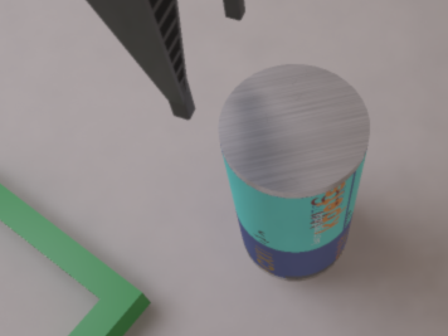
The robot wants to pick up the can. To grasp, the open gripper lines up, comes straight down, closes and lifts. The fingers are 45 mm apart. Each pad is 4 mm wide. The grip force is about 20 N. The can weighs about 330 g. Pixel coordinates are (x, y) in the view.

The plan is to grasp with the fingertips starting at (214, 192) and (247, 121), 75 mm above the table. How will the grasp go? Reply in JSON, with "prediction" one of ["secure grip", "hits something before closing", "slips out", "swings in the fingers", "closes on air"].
{"prediction": "slips out"}
